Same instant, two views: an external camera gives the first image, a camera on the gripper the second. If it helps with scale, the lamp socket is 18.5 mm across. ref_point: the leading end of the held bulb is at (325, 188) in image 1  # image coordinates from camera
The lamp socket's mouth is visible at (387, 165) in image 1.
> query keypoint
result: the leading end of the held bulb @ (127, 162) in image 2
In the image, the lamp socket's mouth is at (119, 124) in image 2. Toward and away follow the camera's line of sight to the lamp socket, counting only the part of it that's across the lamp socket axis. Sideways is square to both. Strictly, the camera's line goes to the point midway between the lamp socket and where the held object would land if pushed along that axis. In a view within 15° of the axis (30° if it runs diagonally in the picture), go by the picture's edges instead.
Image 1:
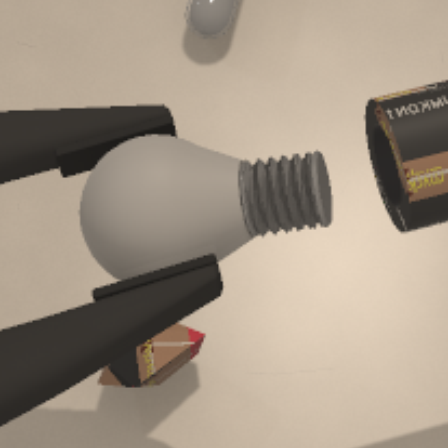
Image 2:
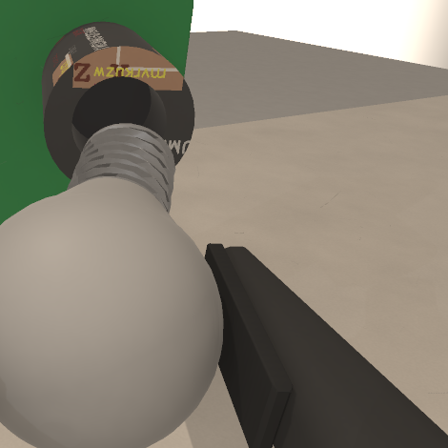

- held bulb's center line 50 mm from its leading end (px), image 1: (101, 220)
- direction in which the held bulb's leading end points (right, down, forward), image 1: [0.97, -0.15, -0.17]
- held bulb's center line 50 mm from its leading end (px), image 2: (67, 403)
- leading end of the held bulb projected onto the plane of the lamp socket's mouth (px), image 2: (117, 139)
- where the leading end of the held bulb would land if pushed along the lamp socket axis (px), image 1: (385, 172)

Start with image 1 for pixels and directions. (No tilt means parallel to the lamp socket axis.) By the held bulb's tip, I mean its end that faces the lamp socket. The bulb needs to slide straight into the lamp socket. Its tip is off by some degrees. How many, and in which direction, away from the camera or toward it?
20 degrees, toward the camera.

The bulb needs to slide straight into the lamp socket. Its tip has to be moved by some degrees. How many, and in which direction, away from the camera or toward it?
20 degrees, away from the camera.

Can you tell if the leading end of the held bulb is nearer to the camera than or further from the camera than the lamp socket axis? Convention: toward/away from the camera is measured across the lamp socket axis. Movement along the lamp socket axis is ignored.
further

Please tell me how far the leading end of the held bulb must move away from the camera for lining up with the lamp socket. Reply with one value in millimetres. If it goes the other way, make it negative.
-2.7

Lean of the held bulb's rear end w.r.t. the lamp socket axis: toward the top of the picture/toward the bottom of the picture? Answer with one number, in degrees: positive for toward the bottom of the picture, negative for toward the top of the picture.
-6

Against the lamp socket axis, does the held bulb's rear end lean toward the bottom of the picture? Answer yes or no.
no

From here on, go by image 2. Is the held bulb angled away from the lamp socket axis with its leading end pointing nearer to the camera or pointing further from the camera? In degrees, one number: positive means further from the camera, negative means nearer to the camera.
-7

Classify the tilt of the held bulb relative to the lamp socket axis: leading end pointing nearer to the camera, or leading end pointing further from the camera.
nearer

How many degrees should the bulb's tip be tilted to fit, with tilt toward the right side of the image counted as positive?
-20°
